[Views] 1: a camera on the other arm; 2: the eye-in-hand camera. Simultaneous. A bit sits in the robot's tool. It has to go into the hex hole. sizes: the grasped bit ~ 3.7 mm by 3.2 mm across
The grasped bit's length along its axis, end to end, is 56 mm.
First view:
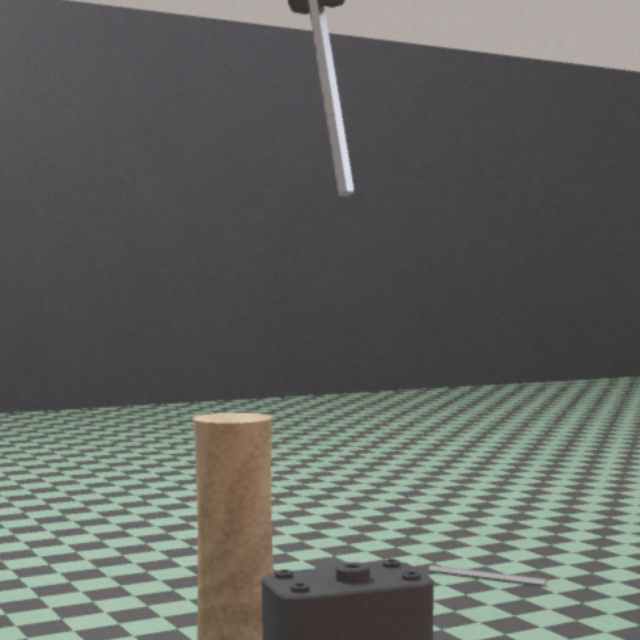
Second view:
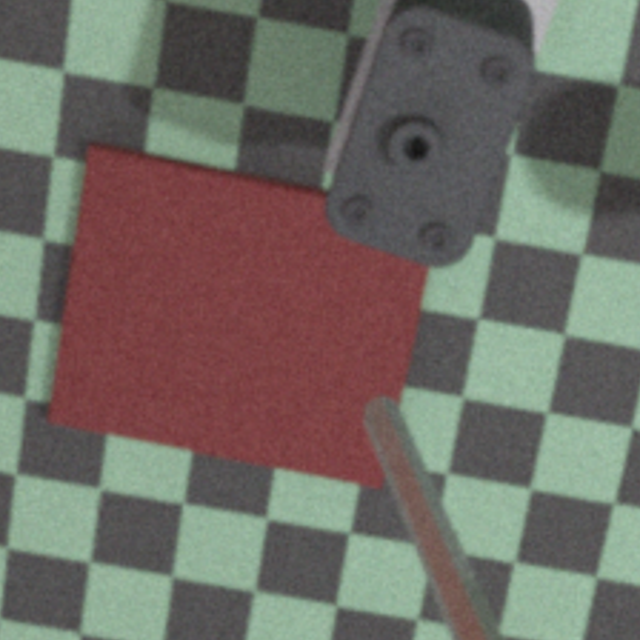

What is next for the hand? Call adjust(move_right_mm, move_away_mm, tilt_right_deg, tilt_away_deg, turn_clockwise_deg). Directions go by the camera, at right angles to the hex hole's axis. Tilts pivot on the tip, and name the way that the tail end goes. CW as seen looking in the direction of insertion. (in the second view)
adjust(-2.2, 0.3, -16, 2, 20)
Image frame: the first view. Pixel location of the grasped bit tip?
(346, 194)
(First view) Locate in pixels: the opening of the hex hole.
(352, 565)
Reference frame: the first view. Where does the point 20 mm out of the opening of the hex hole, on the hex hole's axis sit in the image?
(352, 483)
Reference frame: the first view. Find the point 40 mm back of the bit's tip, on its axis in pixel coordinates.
(319, 24)
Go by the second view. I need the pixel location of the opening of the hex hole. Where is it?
(415, 148)
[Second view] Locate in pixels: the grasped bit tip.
(379, 411)
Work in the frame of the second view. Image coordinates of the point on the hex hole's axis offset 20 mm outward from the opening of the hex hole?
(405, 190)
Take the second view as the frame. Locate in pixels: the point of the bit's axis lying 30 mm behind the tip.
(454, 585)
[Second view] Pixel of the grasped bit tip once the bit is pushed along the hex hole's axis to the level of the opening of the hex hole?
(430, 150)
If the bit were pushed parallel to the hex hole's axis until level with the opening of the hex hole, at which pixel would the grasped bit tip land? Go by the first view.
(347, 563)
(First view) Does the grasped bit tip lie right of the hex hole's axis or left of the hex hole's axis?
Left
